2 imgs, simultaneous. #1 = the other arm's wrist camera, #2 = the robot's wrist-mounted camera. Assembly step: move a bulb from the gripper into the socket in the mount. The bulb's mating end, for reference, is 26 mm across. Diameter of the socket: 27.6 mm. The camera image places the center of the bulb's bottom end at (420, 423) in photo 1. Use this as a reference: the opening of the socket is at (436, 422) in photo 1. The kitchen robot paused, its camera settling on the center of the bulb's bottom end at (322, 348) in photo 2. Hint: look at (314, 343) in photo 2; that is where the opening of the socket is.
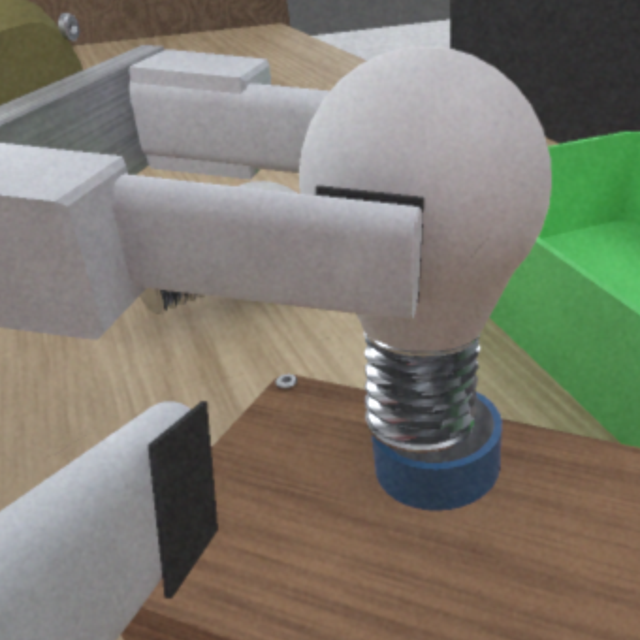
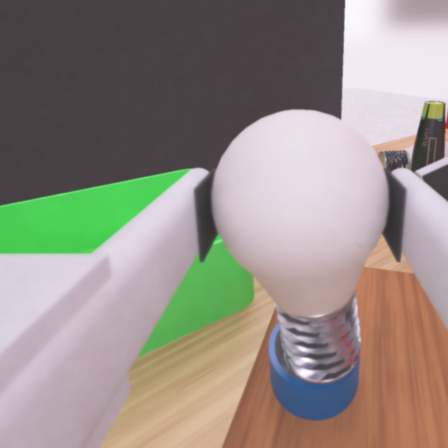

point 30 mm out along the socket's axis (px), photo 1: (433, 315)
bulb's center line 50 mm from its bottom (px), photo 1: (424, 214)
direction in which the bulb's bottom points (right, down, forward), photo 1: [-0.03, 0.87, 0.50]
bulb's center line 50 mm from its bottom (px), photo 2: (302, 214)
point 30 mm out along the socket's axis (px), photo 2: (314, 271)
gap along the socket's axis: 1.7 mm
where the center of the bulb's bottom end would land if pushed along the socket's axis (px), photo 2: (322, 352)
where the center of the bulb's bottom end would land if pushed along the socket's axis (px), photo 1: (420, 428)
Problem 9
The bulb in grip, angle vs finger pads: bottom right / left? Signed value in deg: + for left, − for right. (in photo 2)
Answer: -8
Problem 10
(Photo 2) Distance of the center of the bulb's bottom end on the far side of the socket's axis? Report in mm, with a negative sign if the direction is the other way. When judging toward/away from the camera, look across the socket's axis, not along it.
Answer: -3.3
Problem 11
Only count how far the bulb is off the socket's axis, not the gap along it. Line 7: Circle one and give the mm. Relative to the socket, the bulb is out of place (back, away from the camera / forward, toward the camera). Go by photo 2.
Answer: Forward, toward the camera, 3.3 mm
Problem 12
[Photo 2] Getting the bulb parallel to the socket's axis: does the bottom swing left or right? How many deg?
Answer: left, 7°
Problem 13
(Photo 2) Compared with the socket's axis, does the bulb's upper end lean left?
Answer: yes
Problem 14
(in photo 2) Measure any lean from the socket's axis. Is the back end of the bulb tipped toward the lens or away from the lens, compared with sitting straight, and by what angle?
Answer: Away from the lens, 2°
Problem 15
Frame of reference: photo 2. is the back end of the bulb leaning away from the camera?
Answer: yes
